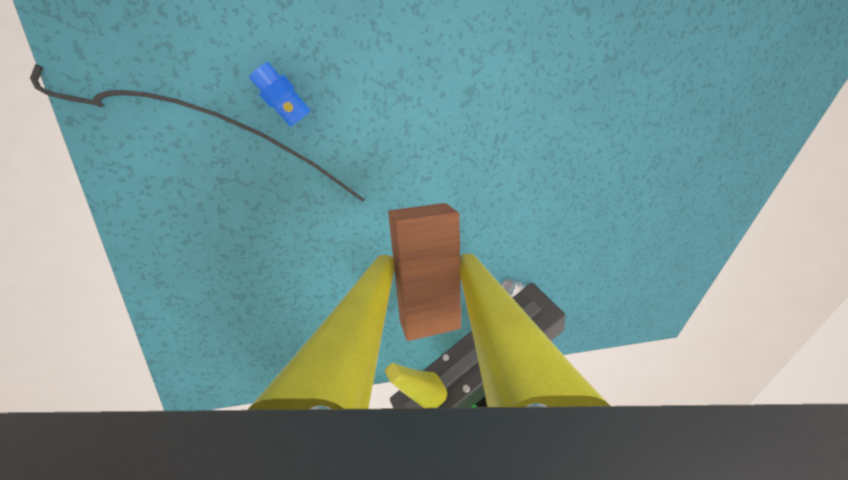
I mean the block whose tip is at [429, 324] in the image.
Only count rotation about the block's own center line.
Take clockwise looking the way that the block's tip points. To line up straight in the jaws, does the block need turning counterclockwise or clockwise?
clockwise
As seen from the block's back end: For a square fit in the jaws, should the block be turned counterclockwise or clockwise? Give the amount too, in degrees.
clockwise, 16°
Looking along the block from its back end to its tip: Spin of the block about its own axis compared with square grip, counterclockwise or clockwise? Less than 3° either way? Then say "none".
counterclockwise
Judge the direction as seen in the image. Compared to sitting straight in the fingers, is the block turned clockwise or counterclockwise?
counterclockwise
